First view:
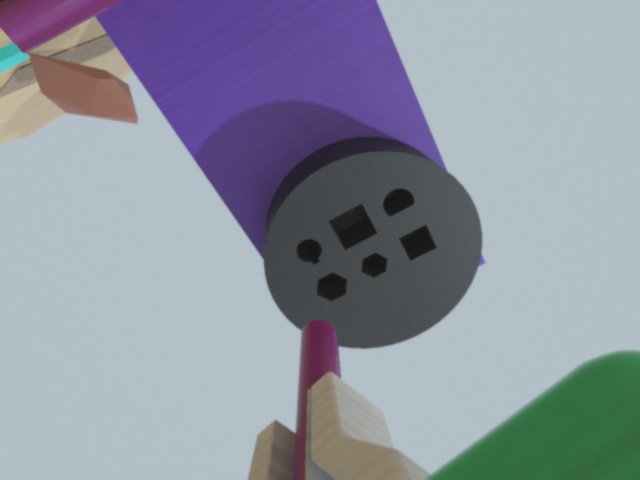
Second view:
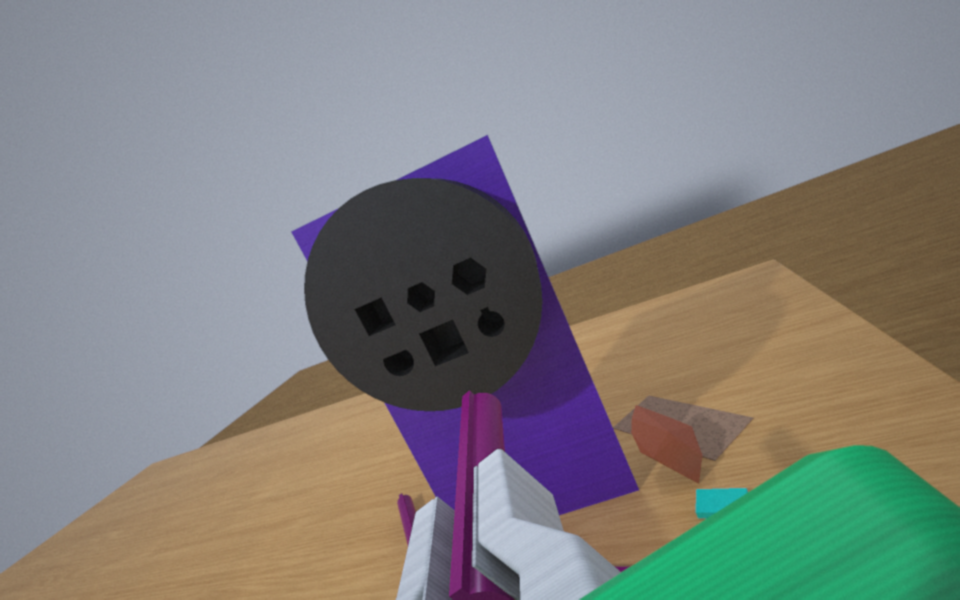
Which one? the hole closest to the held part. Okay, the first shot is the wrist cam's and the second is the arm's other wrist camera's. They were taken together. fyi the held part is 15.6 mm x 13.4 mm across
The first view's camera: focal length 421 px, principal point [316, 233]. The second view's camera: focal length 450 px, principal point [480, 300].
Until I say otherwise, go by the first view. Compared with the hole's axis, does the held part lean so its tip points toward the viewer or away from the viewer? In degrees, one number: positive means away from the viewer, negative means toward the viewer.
+5
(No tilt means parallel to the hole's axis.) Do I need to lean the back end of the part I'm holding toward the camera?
No.
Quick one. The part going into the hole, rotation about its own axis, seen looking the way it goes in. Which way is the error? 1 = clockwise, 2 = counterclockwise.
2
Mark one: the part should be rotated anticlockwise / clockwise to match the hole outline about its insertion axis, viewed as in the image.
clockwise
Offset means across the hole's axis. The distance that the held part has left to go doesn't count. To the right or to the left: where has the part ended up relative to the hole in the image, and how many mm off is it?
To the left, 2 mm
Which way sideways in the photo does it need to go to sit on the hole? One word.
right
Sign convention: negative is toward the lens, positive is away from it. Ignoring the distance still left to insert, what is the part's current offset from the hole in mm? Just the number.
-5
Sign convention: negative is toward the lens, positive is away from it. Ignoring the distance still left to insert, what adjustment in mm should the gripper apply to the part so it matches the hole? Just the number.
5
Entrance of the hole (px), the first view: [309, 250]
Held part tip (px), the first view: [318, 334]
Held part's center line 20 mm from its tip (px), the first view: [318, 367]
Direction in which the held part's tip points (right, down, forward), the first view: [0.00, -0.34, 0.94]
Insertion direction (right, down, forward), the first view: [-0.09, -0.41, 0.91]
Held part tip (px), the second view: [483, 408]
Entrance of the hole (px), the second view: [491, 324]
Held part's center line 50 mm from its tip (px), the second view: [484, 519]
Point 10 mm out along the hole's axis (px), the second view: [489, 330]
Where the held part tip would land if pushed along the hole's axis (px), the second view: [494, 333]
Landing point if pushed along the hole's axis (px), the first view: [304, 242]
